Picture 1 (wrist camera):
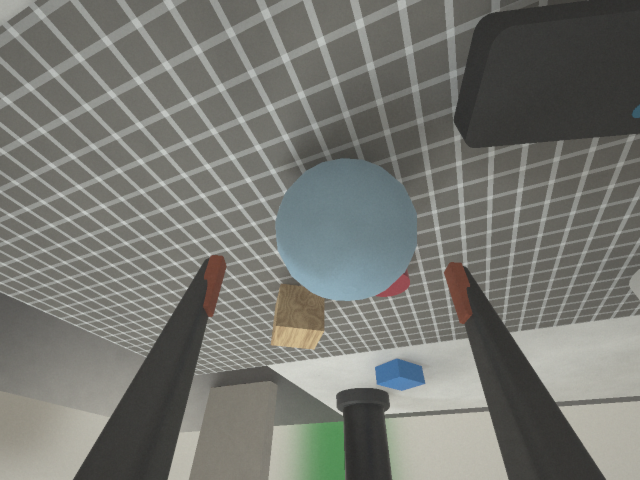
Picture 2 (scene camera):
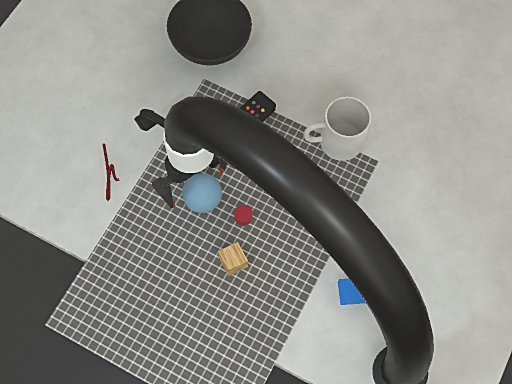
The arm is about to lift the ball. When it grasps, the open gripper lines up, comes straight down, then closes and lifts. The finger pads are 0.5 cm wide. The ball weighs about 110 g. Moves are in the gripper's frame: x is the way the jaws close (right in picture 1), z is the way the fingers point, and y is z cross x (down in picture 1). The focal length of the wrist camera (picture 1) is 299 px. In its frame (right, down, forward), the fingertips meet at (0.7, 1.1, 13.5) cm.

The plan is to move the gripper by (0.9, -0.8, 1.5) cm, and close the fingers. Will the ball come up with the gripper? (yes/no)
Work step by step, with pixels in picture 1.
Open fingertips: (248, 224) and (461, 231)
Their height above the table: 4.4 cm
Way in: clear.
The fingers overlap it by 2.6 cm from their tips.
Width at the pads: 6.6 cm
Once gripped, the pads press on it about 20° from head-on.
Weight: about 110 g
Center of mass: (345, 230), 1.1 cm horizontally from the middle of where it's gripped
The pads can hold that.
Answer: yes

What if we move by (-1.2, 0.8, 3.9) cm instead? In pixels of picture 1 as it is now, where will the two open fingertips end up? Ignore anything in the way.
(223, 212) and (401, 218)

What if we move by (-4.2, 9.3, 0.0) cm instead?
(191, 342) and (338, 345)
